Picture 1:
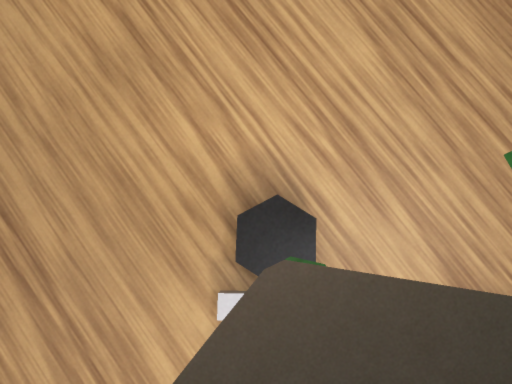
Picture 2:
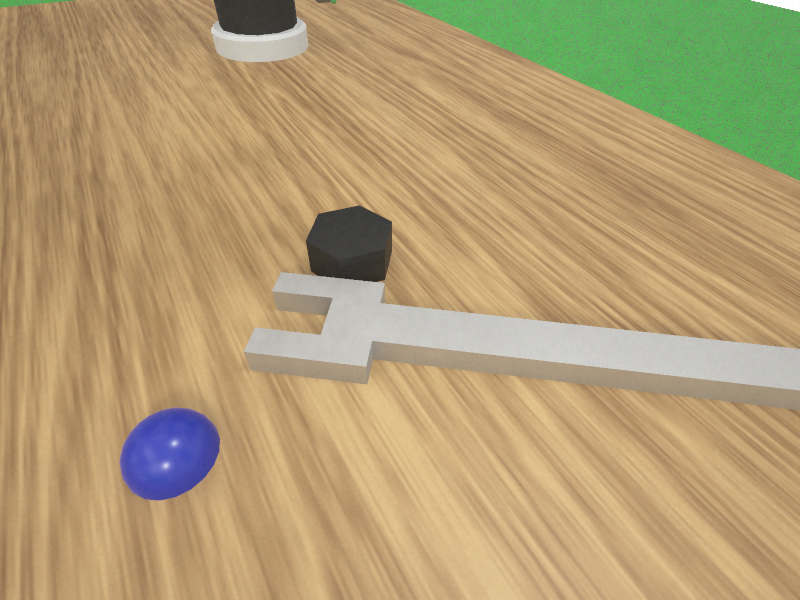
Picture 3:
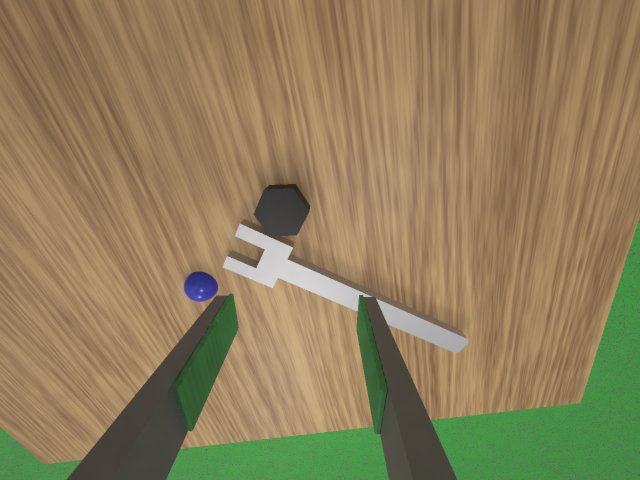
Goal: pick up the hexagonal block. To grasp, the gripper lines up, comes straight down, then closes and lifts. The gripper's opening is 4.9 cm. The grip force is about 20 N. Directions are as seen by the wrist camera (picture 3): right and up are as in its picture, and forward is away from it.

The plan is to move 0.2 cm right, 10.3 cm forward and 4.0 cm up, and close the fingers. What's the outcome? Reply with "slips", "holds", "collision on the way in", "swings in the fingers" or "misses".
collision on the way in

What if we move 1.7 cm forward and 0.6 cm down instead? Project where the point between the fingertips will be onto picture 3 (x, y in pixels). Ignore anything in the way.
(300, 312)

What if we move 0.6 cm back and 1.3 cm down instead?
(295, 350)

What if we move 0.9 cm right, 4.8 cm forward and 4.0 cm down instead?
(319, 353)

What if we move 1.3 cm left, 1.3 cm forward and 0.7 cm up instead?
(271, 287)

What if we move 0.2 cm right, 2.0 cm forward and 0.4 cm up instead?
(305, 290)

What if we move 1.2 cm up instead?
(296, 282)

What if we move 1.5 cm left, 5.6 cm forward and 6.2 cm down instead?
(282, 383)

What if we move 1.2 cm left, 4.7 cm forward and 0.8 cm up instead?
(284, 274)
